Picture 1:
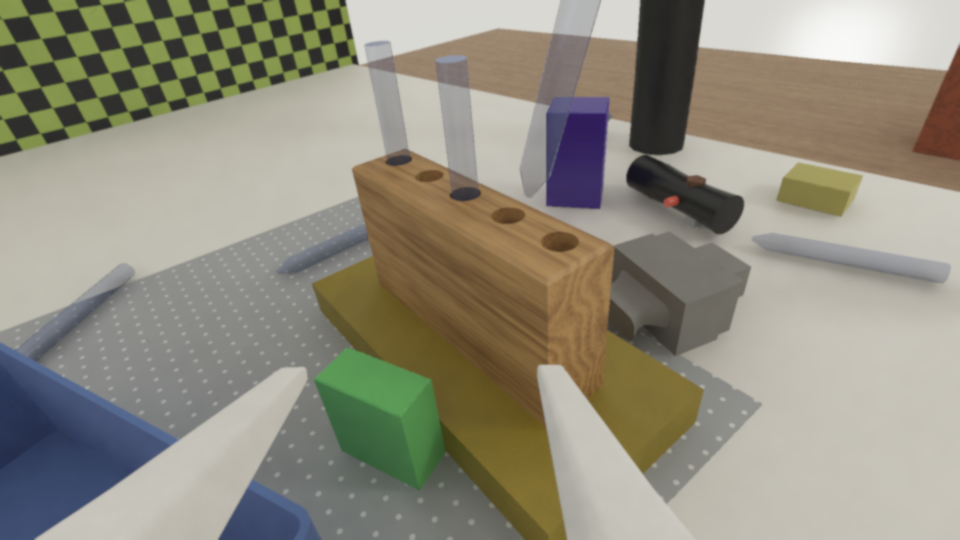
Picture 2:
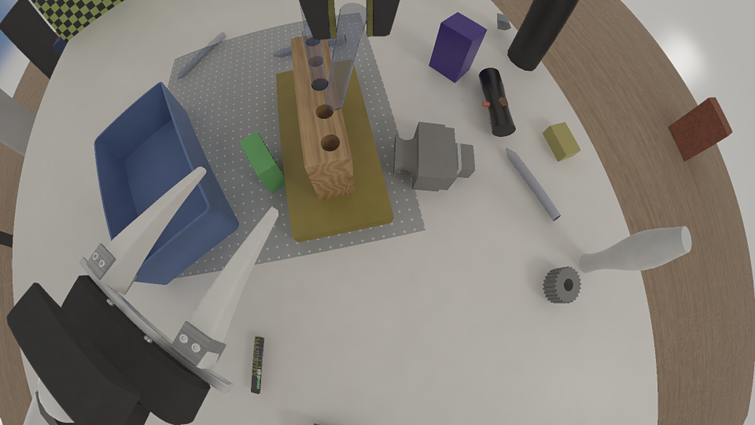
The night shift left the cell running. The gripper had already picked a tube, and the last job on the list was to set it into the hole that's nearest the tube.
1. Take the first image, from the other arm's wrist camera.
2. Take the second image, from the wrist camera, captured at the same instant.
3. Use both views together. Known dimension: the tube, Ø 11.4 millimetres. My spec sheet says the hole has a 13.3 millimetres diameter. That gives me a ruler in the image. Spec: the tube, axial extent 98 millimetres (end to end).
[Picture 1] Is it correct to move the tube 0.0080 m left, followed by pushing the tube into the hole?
No. Swing the tube's top 14° left and 5° farther from the camera, pivoting on its tip. Then make that move, and guide it straight in.
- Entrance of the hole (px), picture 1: (508,215)
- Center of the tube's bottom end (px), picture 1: (528,195)
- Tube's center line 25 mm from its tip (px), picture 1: (544,134)
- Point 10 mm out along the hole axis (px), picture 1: (506,191)
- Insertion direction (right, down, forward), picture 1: [0.08, 0.82, 0.57]
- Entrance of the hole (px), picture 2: (324,111)
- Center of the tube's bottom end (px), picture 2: (333,109)
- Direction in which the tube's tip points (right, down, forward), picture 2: [-0.22, 0.07, 0.97]
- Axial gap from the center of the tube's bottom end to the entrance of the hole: 0.0078 m
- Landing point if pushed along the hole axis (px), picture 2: (334,115)
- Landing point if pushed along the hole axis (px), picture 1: (529,214)
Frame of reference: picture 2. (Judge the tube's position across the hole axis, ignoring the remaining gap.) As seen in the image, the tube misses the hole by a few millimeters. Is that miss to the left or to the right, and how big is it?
To the right, 6.3 mm
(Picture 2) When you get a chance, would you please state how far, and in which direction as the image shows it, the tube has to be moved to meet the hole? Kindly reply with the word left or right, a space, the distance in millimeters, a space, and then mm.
left 6.3 mm
